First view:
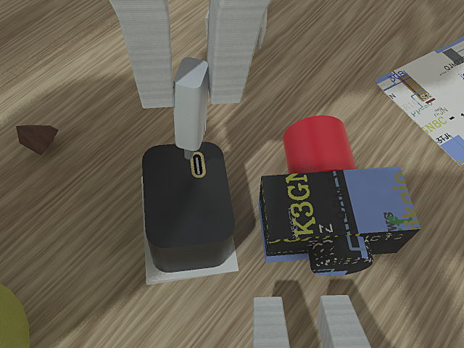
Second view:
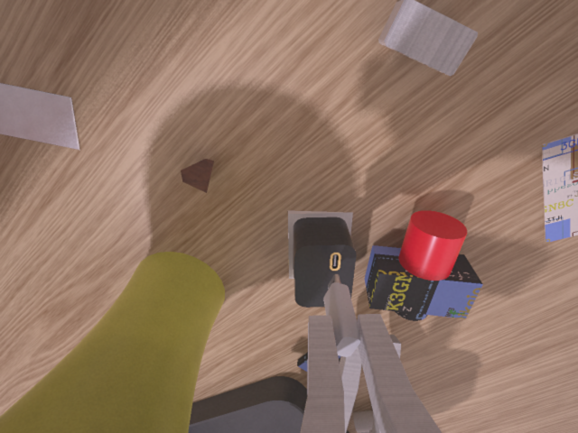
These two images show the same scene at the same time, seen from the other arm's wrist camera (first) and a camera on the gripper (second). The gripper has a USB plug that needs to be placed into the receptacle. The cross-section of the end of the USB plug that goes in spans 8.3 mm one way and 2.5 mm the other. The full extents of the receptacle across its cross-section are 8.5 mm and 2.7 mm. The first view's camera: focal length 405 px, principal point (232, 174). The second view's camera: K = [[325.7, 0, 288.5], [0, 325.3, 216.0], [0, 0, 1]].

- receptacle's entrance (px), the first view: (197, 164)
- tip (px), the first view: (191, 149)
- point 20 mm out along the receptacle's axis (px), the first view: (198, 129)
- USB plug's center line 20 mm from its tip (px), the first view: (191, 107)
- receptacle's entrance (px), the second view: (335, 261)
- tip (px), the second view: (333, 280)
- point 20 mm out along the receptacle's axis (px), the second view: (342, 292)
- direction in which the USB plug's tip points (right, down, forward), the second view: [-0.02, -0.51, 0.86]
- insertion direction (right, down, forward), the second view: [-0.02, -0.51, 0.86]
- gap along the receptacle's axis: 11 mm
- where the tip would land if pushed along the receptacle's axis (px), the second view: (329, 263)
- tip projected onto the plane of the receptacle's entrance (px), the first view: (191, 168)
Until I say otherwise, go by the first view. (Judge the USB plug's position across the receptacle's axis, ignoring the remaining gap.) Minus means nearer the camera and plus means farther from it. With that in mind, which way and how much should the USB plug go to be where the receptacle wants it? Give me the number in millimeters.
+1 mm
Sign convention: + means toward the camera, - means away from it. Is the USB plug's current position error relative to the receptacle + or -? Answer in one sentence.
The error is +.
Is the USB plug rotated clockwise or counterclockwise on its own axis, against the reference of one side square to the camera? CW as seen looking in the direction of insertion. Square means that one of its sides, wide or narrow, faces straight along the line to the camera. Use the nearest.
clockwise
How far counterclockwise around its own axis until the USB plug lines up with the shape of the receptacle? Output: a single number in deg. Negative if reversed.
22
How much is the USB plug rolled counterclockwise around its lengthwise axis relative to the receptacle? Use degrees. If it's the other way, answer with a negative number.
-22
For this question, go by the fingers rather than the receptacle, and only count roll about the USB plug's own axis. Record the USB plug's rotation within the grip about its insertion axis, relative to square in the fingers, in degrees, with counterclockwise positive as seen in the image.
-22°
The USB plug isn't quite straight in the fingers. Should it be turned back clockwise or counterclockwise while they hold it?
It should be turned back counterclockwise, 22 degrees.
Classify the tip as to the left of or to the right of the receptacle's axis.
left
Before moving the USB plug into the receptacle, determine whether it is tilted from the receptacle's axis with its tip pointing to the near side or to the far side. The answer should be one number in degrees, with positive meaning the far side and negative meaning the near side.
0
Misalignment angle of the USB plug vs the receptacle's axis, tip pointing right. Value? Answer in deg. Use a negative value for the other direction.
0
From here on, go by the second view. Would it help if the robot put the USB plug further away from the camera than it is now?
No
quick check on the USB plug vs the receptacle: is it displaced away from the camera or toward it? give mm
away from the camera, 1 mm
